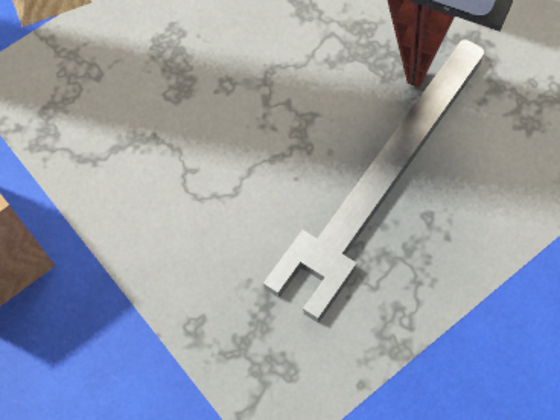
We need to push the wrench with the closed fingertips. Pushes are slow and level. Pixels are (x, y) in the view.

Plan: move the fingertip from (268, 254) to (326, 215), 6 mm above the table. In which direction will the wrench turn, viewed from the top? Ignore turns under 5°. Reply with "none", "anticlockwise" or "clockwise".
none
